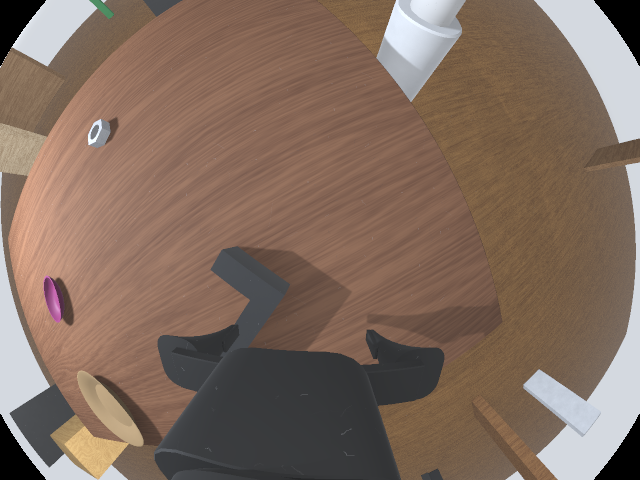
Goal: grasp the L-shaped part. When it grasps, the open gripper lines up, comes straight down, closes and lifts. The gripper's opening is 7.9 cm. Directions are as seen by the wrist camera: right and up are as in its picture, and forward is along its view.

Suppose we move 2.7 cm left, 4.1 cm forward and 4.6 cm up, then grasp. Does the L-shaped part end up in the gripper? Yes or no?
No
